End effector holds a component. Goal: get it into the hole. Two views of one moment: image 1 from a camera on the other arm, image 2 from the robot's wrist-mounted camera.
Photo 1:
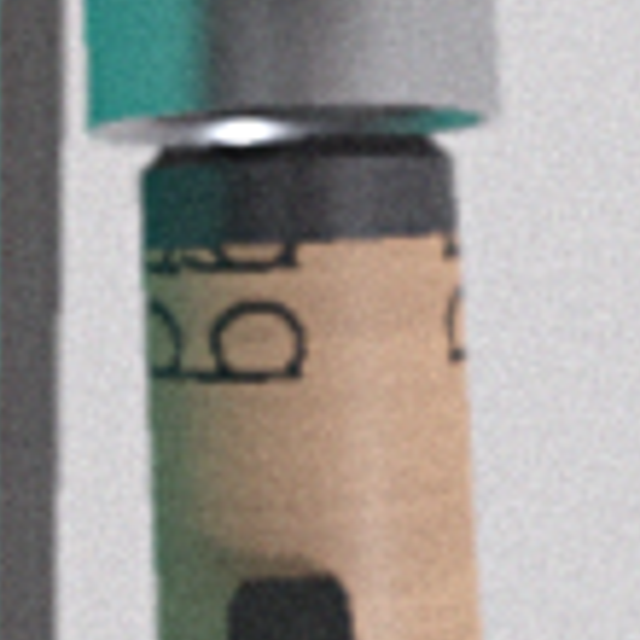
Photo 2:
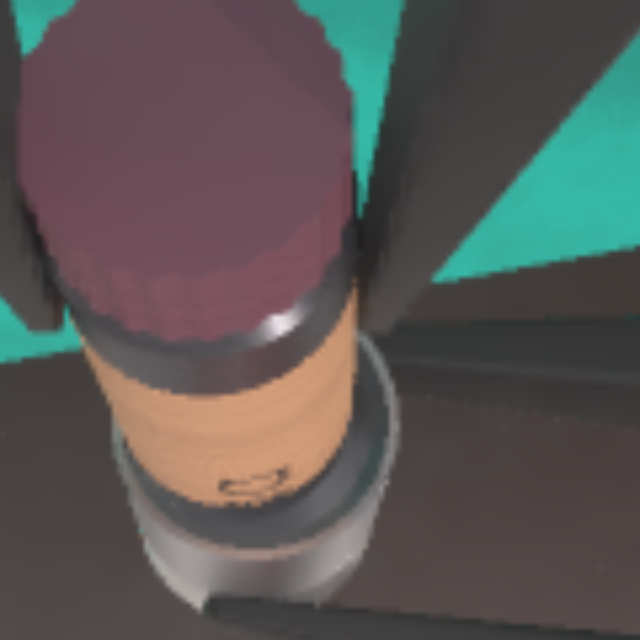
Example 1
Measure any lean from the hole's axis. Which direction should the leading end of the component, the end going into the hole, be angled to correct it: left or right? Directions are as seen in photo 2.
left
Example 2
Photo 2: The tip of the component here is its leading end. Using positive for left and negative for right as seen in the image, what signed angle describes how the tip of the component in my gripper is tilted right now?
-3.0°
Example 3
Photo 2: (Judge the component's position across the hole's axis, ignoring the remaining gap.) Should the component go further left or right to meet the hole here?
right
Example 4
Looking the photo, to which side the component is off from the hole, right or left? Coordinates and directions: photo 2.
Left
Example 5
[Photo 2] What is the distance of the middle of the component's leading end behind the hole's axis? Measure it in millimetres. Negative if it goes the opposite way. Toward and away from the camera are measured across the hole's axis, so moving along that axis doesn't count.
0.2
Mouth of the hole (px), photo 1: (295, 129)
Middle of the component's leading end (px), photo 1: (295, 142)
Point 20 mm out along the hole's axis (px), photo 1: (305, 365)
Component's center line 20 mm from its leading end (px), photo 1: (307, 374)
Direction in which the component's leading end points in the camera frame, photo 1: [-0.05, -1.00, 0.06]
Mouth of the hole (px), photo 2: (255, 419)
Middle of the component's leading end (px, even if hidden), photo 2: (238, 415)
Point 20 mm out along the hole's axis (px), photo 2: (255, 360)
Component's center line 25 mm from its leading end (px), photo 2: (223, 338)
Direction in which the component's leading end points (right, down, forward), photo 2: [0.04, 0.21, 0.98]
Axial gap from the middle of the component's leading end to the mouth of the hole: 0.9 mm
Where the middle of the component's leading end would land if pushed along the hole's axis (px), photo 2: (238, 418)
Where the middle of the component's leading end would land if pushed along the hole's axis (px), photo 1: (295, 131)
